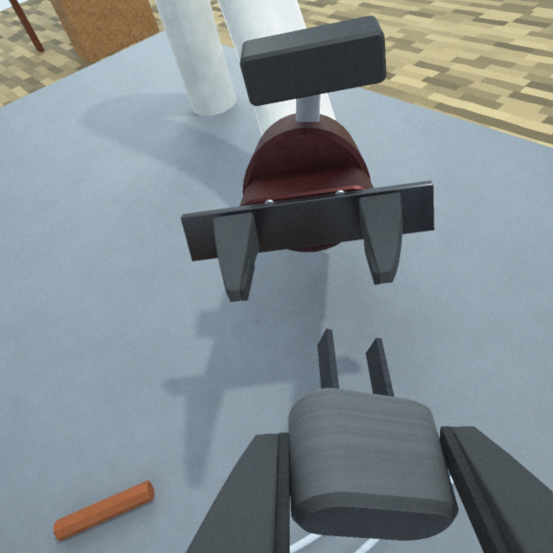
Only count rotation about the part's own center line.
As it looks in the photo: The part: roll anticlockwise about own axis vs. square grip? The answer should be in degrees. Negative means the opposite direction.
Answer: -19
